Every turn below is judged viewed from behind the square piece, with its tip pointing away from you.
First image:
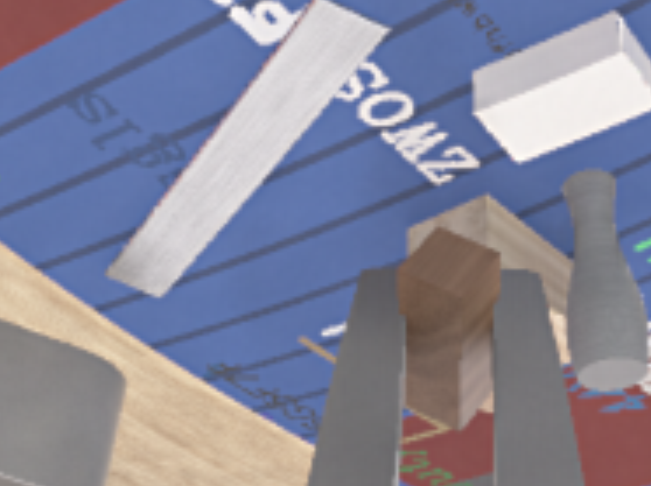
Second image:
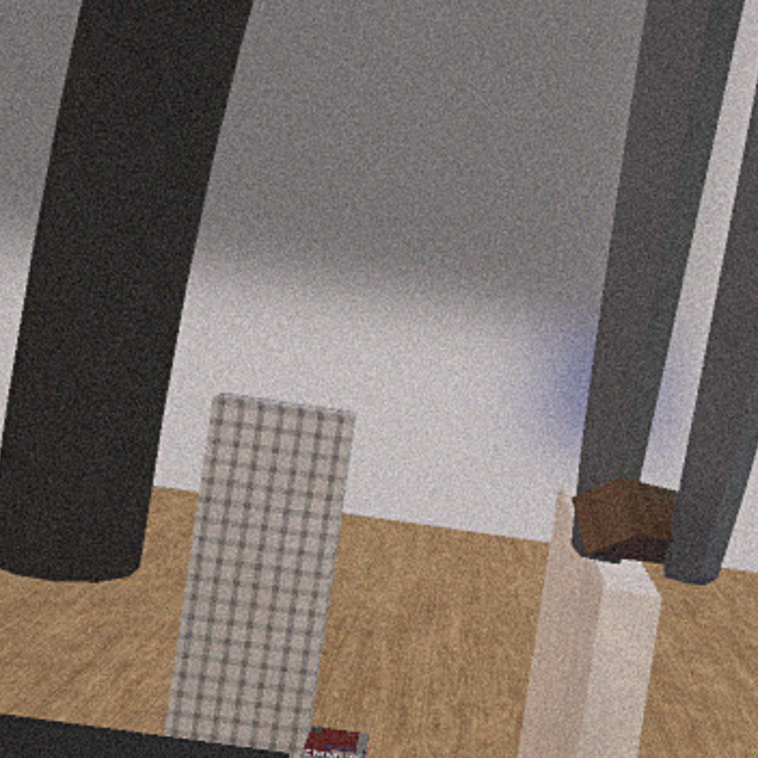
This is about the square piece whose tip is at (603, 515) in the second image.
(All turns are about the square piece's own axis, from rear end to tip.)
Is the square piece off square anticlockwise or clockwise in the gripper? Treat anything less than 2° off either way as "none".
clockwise
